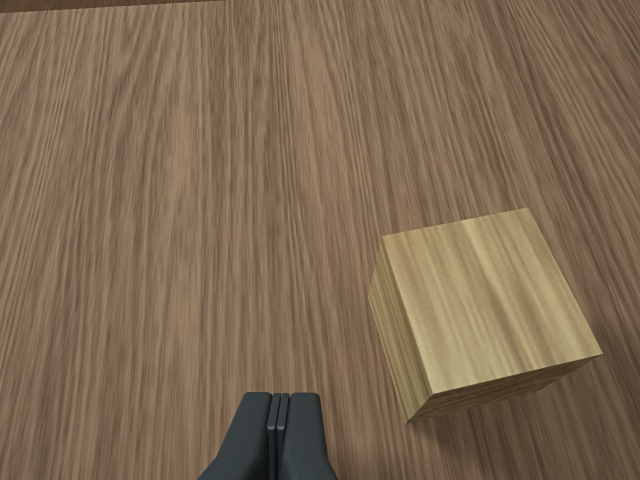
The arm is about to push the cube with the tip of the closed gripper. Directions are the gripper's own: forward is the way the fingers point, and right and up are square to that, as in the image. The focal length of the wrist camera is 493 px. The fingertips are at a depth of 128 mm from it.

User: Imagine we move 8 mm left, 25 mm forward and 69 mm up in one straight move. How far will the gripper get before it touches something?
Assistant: All the way

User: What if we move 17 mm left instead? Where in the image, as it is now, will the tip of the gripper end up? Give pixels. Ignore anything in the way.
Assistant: (216, 421)

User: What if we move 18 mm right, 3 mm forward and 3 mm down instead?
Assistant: (350, 426)

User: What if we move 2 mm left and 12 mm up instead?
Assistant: (272, 381)
